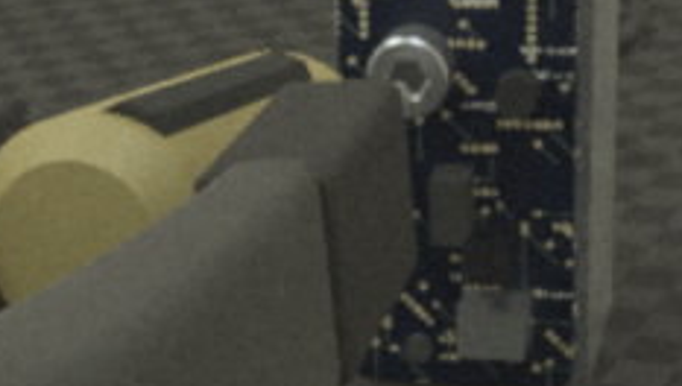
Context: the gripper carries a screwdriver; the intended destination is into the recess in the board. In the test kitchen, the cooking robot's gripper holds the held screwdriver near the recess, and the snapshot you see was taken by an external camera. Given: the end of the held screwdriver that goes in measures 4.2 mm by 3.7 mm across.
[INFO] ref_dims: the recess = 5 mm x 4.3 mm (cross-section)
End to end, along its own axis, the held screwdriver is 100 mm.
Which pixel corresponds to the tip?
(396,96)

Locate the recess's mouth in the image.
(407,79)

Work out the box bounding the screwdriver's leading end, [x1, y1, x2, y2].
[380, 81, 412, 112]

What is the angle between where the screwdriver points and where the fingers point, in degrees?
9°

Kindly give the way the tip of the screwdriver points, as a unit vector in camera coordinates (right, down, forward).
[0.26, -0.30, 0.92]

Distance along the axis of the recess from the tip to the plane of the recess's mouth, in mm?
6.5 mm

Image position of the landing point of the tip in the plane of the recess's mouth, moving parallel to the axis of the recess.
(406,80)

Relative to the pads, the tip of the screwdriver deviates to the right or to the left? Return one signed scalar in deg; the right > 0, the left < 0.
2

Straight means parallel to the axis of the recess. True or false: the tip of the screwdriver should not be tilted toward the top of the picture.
False

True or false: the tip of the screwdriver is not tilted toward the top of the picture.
True

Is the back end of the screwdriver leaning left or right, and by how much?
Left, 3°

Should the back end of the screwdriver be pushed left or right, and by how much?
Right, 3°
